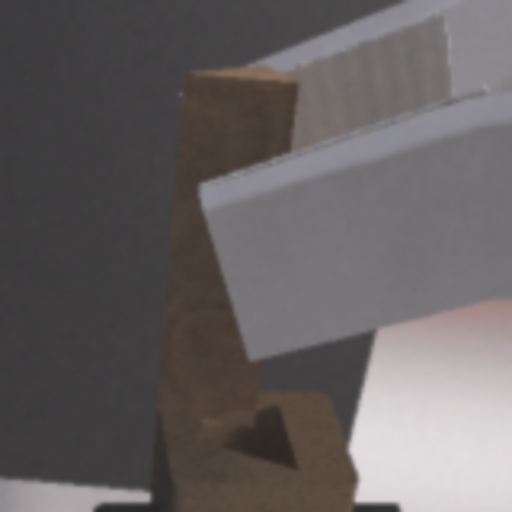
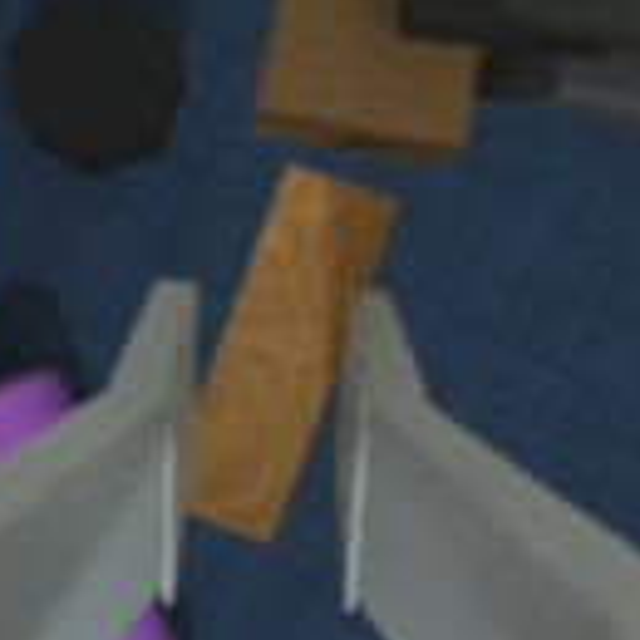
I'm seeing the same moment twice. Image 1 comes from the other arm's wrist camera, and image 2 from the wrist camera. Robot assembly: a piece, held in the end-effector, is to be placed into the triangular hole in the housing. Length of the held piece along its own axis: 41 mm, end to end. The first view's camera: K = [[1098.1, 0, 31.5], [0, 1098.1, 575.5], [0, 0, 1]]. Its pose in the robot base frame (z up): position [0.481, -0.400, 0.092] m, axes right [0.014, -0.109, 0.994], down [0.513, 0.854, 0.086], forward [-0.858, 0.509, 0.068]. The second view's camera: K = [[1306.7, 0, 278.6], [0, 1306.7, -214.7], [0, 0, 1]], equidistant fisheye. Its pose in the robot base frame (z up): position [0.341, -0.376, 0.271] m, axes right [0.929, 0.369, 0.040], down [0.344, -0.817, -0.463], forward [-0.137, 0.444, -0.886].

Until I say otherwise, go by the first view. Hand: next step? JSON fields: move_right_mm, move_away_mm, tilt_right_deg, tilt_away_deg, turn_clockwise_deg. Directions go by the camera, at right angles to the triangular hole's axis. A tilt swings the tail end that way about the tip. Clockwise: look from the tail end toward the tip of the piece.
{"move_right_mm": 6.1, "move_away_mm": 1.8, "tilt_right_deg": 1, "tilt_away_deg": -9, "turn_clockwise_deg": 6}
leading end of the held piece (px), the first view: (212, 408)
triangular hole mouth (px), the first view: (254, 436)
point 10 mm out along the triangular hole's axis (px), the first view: (264, 372)
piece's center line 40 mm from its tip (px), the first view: (248, 82)
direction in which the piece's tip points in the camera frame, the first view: [-0.01, 0.85, 0.53]
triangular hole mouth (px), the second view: (352, 140)
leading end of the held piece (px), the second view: (344, 186)
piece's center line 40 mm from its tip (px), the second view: (220, 510)
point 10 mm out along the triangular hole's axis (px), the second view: (335, 228)
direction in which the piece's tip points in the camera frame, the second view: [0.35, -0.87, 0.36]
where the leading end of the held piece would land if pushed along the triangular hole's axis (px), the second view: (352, 146)
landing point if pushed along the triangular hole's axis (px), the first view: (208, 438)
